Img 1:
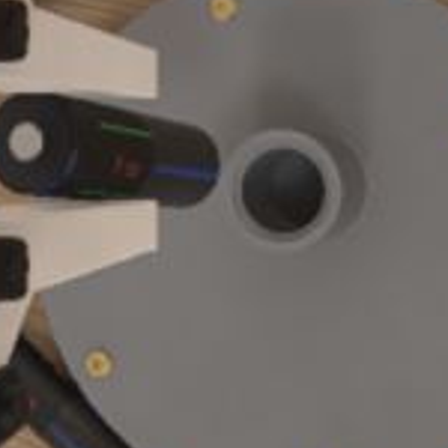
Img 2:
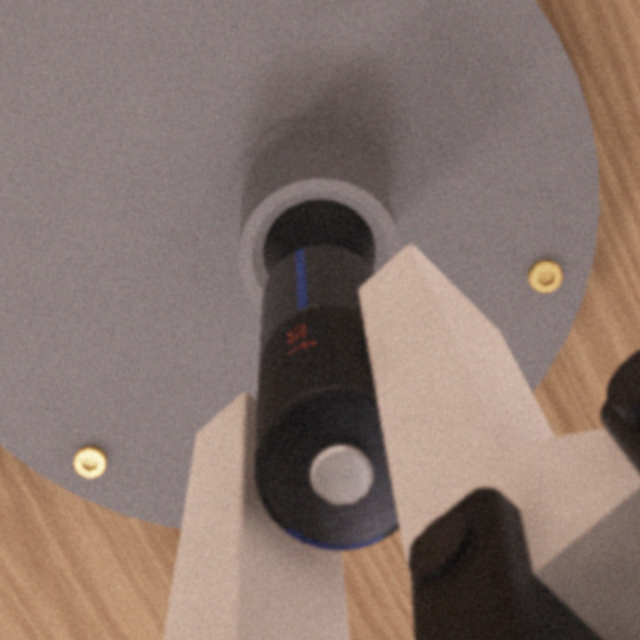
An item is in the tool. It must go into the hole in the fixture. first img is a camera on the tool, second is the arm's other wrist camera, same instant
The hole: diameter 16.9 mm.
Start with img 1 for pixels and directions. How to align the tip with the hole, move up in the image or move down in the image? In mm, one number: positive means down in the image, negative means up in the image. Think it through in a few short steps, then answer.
Tip at (181,166), hole at (280,190)
Gap along the axis ≈ 39.2 mm
Pushed straight in, it lands at (245,163)
Its miss has a component of 27.0 px up in the image
Scale that way ≈ 5.1 px/mm
Offset = 27.0 / 5.1 = 5.3 mm
Answer: 5.3

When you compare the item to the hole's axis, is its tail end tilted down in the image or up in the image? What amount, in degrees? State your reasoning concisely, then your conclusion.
Tip at (181,166)
50 mm back along its center line: (29,142)
If it were straight, that would be at (60,170)
The difference has a component of 28.8 px up in the image
At about 7.6 px/mm, that's 28.8 / 7.6 = 3.8 mm
Its tail end leans asin(3.8 / 50) = 4° that way, so its tip points down in the image
Answer: Up, 4 degrees
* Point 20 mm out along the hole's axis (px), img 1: (253,194)
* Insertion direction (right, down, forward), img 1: [0.34, 0.00, 0.94]
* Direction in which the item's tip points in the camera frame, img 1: [0.43, 0.08, 0.90]
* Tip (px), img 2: (322,303)
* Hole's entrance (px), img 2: (320,256)
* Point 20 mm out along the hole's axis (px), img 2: (325,309)
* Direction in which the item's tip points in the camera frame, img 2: [0.01, -0.15, 0.99]
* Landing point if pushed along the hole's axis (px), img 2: (312,199)
